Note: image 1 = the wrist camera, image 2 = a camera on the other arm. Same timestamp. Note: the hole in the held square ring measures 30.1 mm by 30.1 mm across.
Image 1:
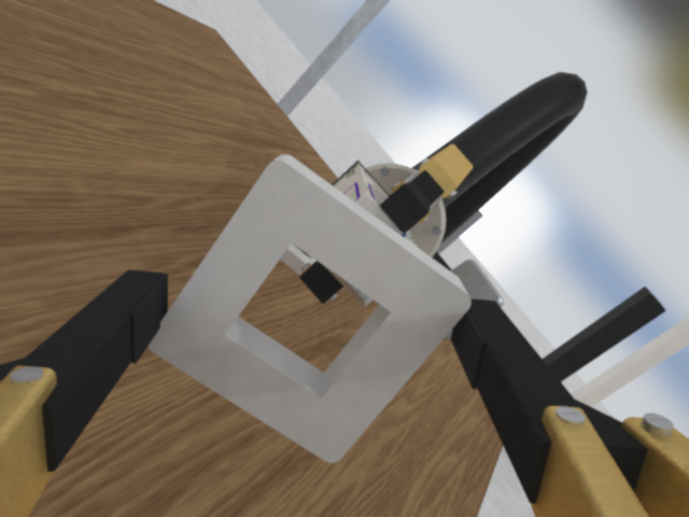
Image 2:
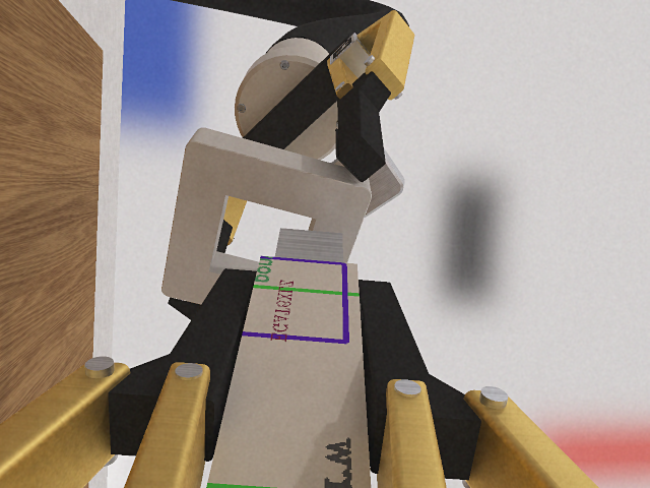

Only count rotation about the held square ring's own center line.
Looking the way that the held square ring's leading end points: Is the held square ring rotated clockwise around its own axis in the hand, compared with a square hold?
yes
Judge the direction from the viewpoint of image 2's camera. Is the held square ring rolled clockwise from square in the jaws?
no
